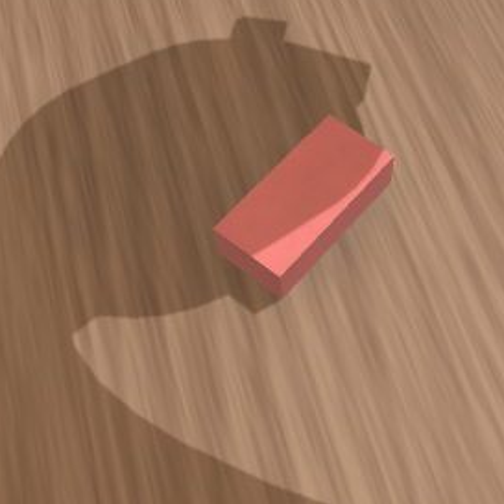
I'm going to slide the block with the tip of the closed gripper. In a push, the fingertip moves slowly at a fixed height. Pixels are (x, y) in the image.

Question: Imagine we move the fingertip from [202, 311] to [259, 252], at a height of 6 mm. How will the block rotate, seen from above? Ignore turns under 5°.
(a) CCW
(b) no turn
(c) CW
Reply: b
